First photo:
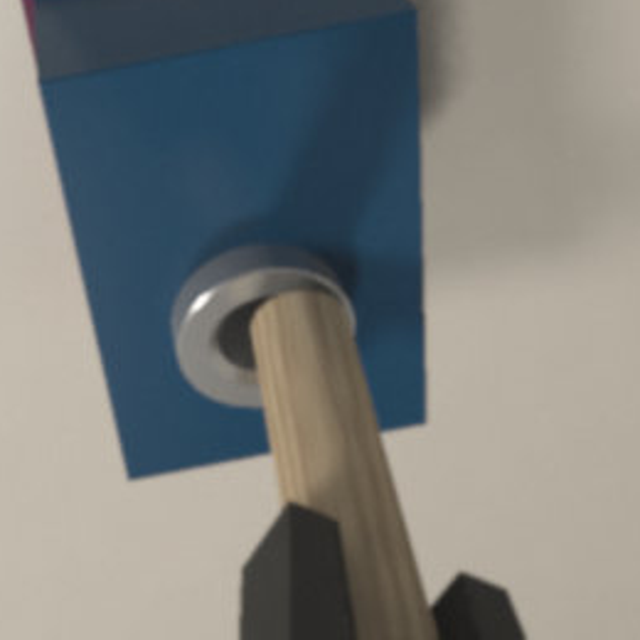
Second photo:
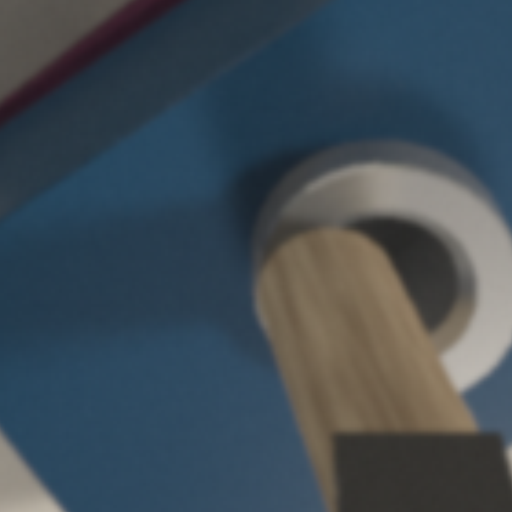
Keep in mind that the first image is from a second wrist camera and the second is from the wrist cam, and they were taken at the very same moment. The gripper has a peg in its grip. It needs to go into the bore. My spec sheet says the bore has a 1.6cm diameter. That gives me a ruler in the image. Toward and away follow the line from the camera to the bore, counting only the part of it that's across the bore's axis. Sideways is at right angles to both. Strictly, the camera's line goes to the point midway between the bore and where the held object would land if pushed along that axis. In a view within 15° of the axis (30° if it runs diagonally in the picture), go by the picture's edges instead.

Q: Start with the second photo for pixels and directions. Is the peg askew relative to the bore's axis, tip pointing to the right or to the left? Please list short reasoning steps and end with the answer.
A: Tip at (322, 282)
20 mm back along its center line: (370, 393)
If it were straight, that would be at (341, 387)
The difference has a component of 27.1 px to the right
At about 10.36 px/mm, that's 27.1 / 10.36 = 2.6 mm
Its back end leans asin(2.6 / 20) = 7° that way, so its tip points to the left
Answer: left
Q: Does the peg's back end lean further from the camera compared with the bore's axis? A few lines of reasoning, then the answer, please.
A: Tip at (322, 282)
20 mm back along its center line: (370, 393)
If it were straight, that would be at (341, 387)
The difference has a component of 11.6 px further from the camera
At about 9.5 px/mm, that's 11.6 / 9.5 = 1.2 mm
Its back end leans asin(1.2 / 20) = 3° that way, so its tip points nearer to the camera
Answer: yes
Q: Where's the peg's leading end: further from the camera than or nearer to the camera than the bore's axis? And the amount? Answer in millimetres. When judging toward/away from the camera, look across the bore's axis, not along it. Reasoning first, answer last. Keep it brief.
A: The second photo: tip at (322, 282), bore at (388, 289)
The first photo: tip at (297, 315), bore at (266, 341)
Let g be the gap along the axis, d the offset away from the second photo's camera, and s the offset to the right in the second photo
s ≈ -6.9 mm
In the second photo it looks -2.1 mm out along the axis: 0.5 g + 0.87 d + 0.04 s = -2.1
In the first photo it looks -2.4 mm out along the axis: 0.71 g - 0.38 d + 0.59 s = -2.4
Solving: g = 0.9 mm, d = -2.6 mm
Answer: nearer, 2.6 mm
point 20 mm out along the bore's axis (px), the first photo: (300, 439)
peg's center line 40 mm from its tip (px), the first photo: (352, 562)
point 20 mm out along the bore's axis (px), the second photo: (417, 396)
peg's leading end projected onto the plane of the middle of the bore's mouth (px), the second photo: (321, 277)
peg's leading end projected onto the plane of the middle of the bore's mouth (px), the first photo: (295, 311)
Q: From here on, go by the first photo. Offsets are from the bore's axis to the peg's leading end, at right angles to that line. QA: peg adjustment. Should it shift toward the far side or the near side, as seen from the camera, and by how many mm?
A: Far side, 4.2 mm
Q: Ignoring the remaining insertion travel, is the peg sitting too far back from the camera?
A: No.
